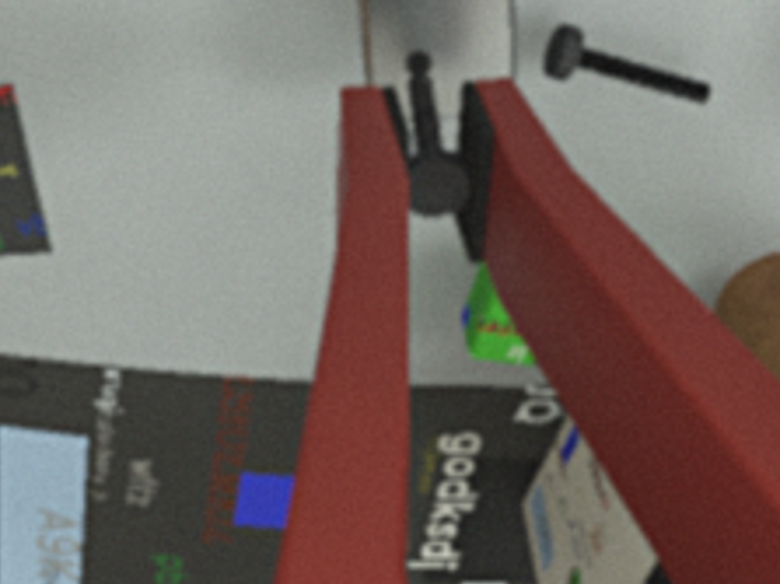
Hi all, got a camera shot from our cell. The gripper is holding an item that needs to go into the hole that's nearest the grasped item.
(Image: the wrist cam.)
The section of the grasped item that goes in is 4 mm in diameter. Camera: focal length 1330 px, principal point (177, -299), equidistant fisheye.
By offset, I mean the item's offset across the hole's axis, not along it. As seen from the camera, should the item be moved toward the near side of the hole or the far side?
near
